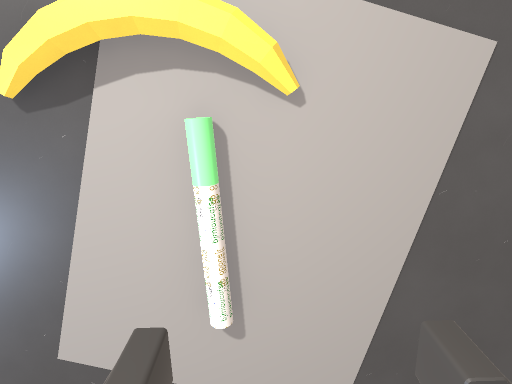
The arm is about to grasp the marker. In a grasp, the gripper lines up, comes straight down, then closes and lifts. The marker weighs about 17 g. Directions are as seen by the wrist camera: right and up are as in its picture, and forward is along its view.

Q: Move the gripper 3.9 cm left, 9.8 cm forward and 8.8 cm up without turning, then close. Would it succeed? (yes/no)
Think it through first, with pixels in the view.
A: Open fingertips: (148, 128) and (273, 125)
Their height above the table: 0.6 cm
Way in: clear.
The fingers overlap it by 1.0 cm from their tips.
Width at the pads: 1.5 cm
Once gripped, the pads press on it head-on.
Weight: about 17 g
Center of mass: (211, 227), 6.4 cm horizontally from the middle of where it's gripped
The pads can hold that.
Answer: yes
